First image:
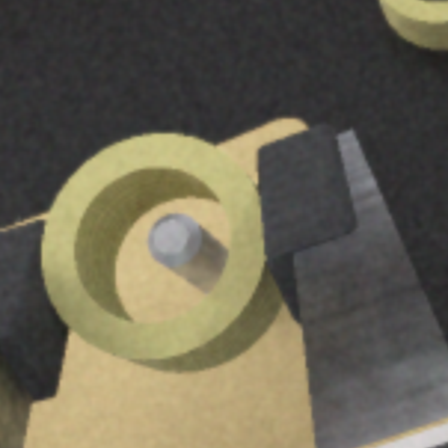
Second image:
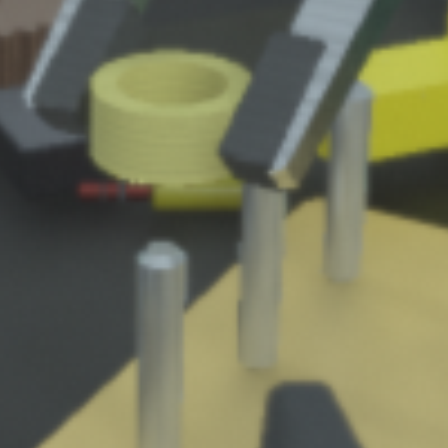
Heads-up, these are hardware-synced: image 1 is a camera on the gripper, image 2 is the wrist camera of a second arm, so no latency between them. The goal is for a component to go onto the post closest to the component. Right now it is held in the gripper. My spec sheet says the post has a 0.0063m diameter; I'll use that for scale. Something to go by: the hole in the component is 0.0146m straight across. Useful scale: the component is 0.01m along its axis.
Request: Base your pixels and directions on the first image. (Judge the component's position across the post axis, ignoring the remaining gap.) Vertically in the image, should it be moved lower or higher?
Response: Higher

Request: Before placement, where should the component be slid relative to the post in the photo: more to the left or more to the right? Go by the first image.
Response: It should be slid more to the left.

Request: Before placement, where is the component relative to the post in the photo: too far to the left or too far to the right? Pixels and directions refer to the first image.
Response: It's too far to the right.
